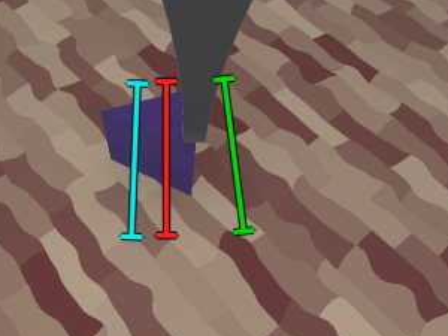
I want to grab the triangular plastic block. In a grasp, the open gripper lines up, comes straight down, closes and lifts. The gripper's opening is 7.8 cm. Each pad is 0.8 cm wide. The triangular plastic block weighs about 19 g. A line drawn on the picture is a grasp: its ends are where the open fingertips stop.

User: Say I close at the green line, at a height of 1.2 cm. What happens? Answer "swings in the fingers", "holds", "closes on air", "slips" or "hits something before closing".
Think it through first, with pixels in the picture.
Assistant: Open fingertips: (224, 79) and (243, 231)
Way in: clear.
Between the pads: nothing. They close 1.0 cm to the side of it.
Answer: closes on air
